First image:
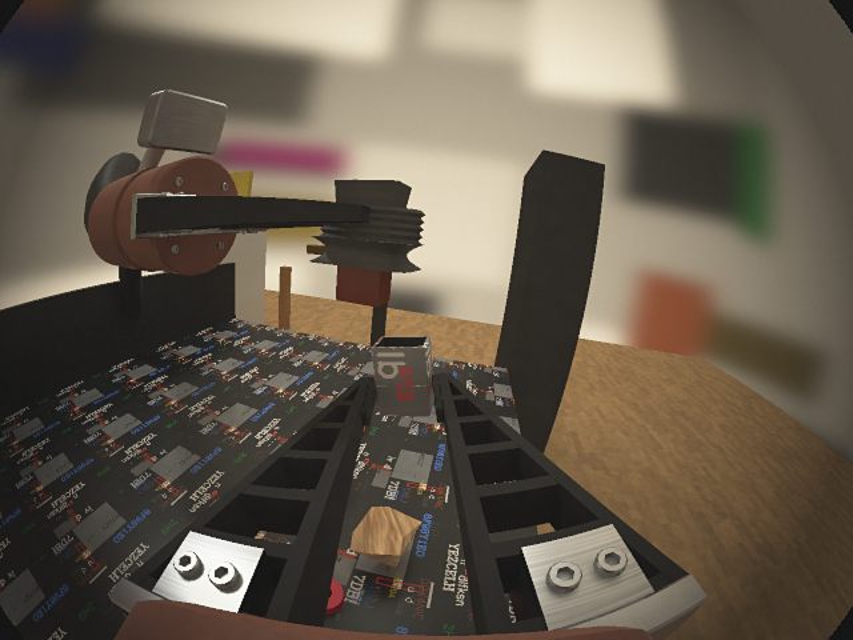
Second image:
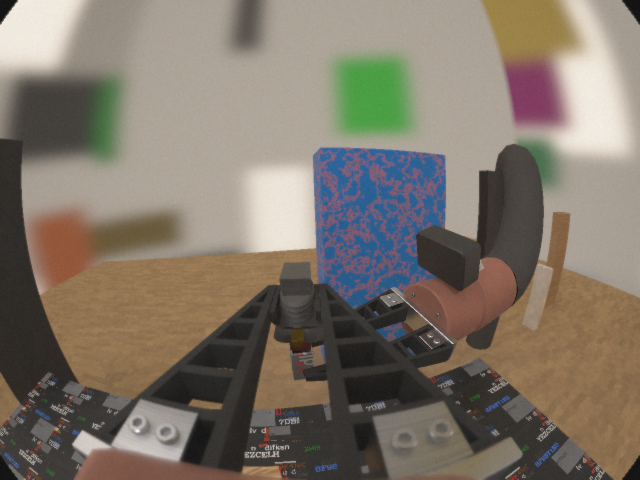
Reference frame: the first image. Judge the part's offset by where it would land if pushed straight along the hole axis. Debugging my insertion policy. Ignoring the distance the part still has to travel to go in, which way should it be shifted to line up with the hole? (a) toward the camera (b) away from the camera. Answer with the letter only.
a
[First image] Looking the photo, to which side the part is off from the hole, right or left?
Left
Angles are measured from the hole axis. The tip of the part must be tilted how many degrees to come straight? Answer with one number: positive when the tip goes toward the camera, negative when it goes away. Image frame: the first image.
+3°
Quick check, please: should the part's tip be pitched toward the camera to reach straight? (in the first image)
Yes
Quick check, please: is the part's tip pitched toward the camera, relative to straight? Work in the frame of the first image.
No
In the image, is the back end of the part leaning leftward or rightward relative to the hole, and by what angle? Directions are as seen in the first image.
Rightward, 9°
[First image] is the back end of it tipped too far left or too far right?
right
